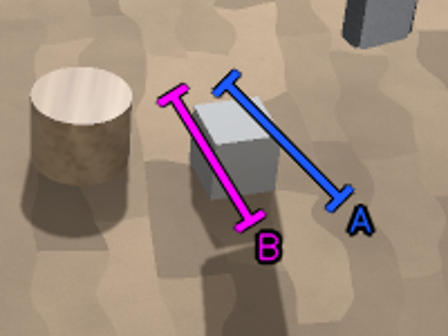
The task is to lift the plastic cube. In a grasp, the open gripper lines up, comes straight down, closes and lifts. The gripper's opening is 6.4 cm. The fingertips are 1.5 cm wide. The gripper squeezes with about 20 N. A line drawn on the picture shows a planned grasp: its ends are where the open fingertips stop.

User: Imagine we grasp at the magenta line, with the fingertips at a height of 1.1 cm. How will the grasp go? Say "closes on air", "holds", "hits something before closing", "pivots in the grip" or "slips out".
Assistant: holds
